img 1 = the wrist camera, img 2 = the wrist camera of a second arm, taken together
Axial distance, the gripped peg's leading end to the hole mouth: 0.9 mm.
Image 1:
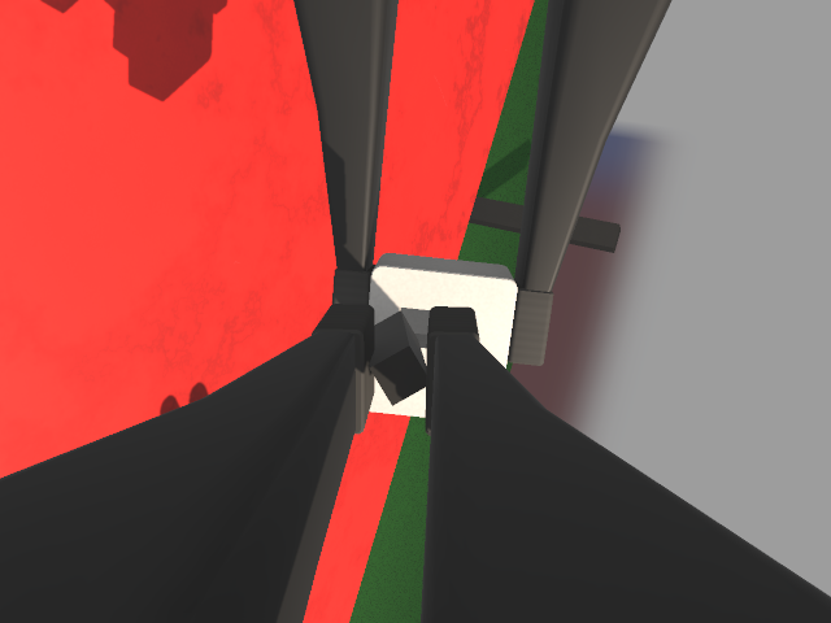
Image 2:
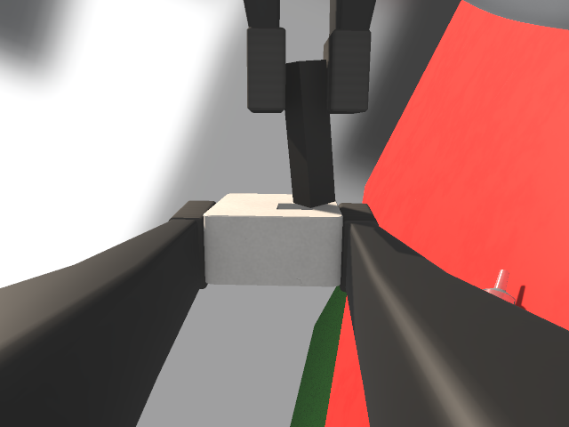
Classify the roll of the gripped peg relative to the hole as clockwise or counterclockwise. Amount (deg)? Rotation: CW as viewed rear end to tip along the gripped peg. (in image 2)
Counterclockwise, 35°
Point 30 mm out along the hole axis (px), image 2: (296, 86)

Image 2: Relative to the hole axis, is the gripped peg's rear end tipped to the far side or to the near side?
Near side
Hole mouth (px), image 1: (417, 328)
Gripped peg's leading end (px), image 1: (394, 333)
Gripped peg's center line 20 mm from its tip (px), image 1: (397, 355)
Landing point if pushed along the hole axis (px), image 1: (394, 332)
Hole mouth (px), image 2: (294, 206)
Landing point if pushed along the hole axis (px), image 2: (314, 205)
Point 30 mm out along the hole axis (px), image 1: (410, 374)

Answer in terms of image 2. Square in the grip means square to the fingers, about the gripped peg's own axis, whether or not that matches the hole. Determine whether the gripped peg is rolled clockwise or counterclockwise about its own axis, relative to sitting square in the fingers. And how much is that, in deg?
Counterclockwise, 30°

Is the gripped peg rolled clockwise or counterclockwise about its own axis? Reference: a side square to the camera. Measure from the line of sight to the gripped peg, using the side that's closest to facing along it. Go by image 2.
Counterclockwise
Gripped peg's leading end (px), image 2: (314, 202)

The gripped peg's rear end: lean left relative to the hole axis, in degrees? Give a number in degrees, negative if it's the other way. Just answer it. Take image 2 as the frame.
6

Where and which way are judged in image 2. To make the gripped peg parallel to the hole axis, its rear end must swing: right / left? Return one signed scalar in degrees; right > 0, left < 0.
6

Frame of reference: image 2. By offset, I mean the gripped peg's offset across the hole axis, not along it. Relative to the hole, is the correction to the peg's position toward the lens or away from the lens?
Toward the lens

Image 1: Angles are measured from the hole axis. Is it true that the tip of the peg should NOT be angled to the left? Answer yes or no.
yes

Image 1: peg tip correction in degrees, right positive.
5
